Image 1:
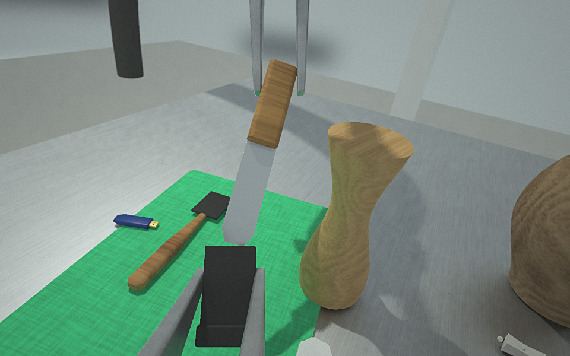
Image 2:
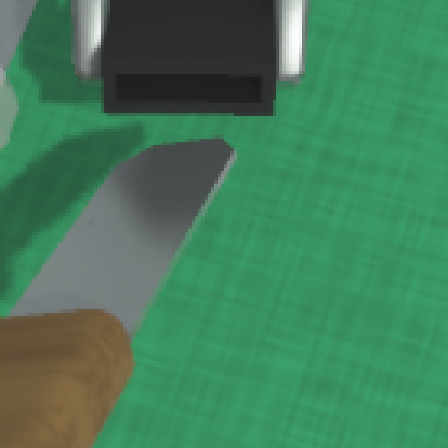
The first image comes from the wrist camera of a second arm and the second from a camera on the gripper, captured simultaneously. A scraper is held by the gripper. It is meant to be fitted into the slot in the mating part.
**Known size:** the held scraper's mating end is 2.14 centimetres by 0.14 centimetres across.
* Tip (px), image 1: (234, 244)
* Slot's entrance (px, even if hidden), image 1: (231, 246)
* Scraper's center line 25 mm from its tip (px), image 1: (244, 207)
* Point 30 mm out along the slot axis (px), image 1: (233, 199)
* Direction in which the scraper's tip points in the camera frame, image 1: [-0.23, 0.94, -0.27]
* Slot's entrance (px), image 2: (188, 88)
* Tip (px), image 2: (187, 142)
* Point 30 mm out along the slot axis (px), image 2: (185, 161)
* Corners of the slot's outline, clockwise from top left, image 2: (115, 73), (261, 75), (261, 103), (115, 101)
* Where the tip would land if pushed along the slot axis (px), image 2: (187, 137)
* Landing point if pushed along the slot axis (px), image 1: (233, 247)
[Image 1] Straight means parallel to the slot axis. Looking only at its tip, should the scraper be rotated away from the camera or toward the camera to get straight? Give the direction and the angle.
Toward the camera, 3°
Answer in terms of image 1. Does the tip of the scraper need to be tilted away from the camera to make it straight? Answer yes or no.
no
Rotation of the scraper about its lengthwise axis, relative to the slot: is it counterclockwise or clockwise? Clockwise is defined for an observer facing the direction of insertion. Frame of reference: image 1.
Counterclockwise
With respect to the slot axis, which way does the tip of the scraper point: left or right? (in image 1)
Left
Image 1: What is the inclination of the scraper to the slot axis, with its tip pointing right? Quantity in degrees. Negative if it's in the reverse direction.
-13
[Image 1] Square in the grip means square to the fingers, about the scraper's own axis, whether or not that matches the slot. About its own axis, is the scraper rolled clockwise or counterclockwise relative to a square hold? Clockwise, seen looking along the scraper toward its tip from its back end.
Counterclockwise
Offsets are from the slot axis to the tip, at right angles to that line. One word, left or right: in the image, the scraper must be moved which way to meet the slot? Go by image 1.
left
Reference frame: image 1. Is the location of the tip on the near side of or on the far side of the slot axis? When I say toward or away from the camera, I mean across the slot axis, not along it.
Far side
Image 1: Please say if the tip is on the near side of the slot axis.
No
